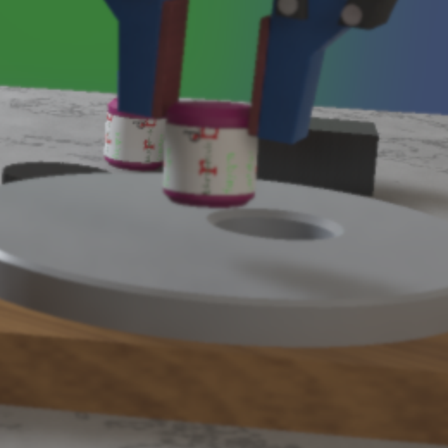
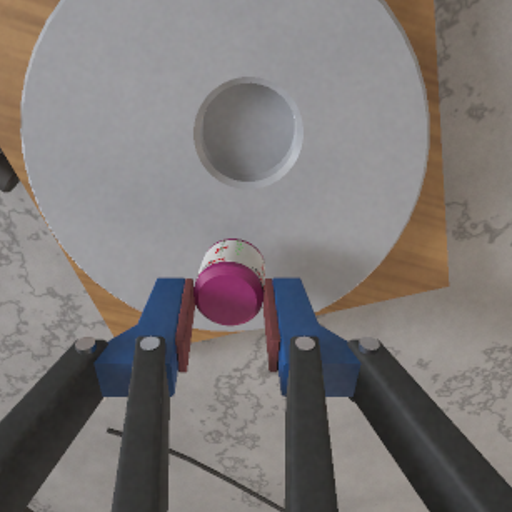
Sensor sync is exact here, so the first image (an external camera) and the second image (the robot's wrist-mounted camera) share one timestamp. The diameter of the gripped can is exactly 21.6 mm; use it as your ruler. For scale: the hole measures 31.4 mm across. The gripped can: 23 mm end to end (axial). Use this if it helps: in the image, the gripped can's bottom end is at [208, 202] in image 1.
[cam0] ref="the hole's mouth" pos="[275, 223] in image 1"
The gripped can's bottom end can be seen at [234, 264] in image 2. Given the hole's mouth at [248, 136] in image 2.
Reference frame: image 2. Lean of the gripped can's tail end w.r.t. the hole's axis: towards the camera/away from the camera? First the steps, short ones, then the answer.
Leading end at [234, 264]
20 mm back along its center line: [228, 294]
If it were straight, that would be at [232, 297]
The difference has a component of 2.5 px towards the camera
At about 2.66 px/mm, that's 2.5 / 2.66 = 0.9 mm
Its tail end leans asin(0.9 / 20) = 3° that way, so its leading end points away from the camera
Final answer: Towards

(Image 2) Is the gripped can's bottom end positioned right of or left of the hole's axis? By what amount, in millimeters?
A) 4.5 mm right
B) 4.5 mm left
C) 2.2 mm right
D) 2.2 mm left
D

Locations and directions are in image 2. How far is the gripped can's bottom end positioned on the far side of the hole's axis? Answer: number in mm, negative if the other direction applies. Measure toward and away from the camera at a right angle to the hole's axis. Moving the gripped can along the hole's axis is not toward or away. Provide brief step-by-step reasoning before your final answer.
Image 2: leading end at [234, 264], hole at [248, 136]
Image 1: leading end at [208, 202], hole at [275, 223]
Let g be the gap along the axis, d the offset away from image 2's camera, and s the offset to the right in image 2
s ≈ -2.2 mm
In image 2 it looks 42.3 mm out along the axis: 0.24 g + 0.97 d + 0.03 s = 42.3
In image 1 it looks 3.5 mm out along the axis: 0.98 g - 0.2 d - 0.07 s = 3.5
Solving: g = 11.7 mm, d = 40.8 mm
Final answer: 40.8

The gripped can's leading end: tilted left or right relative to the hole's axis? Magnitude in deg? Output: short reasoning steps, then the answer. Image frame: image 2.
Leading end at [234, 264]
20 mm back along its center line: [228, 294]
If it were straight, that would be at [232, 297]
The difference has a component of 3.9 px left
At about 3.25 px/mm, that's 3.9 / 3.25 = 1.2 mm
Its tail end leans asin(1.2 / 20) = 3° that way, so its leading end points right
Final answer: 3 degrees right
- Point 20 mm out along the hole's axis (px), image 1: [282, 146]
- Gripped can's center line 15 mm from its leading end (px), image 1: [211, 139]
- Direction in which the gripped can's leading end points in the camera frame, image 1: [-0.05, 0.98, 0.17]
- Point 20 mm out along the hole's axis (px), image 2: [247, 154]
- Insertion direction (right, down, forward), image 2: [0.04, -0.53, 0.85]
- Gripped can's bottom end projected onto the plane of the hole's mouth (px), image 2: [235, 248]
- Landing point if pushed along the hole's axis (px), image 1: [204, 251]

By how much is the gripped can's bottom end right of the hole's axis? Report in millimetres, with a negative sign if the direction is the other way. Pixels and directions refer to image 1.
-16.7

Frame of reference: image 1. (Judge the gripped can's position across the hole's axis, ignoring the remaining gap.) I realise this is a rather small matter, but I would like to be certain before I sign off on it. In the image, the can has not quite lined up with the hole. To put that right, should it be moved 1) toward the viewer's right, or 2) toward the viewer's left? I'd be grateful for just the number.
1
